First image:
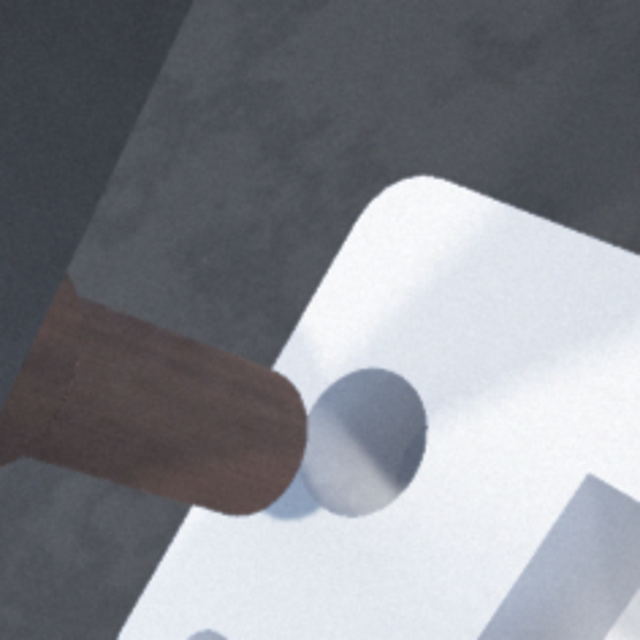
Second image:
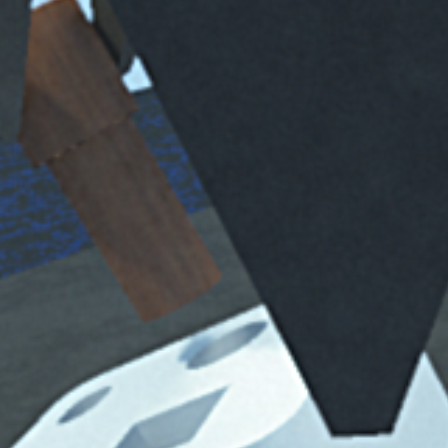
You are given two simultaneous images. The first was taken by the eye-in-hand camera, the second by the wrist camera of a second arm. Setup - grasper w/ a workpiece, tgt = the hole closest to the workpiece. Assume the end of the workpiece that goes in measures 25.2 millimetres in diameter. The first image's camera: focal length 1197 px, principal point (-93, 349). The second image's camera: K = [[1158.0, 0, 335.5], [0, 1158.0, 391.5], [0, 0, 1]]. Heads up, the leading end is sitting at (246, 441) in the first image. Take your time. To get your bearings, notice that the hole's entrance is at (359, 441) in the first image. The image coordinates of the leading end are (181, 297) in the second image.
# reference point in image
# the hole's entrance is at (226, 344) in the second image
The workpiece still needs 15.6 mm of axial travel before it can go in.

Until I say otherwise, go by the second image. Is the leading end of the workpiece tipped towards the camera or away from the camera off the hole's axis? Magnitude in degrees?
Away, 0.3 deg
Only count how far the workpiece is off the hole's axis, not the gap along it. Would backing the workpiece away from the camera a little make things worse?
Yes
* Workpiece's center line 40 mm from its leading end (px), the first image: (57, 378)
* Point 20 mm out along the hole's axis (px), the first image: (275, 410)
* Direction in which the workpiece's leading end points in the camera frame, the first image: [0.84, 0.27, 0.47]
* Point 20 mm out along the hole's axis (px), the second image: (189, 280)
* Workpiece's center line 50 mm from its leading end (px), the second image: (84, 133)
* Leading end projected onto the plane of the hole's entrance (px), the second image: (209, 345)
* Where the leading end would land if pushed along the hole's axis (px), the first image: (311, 464)
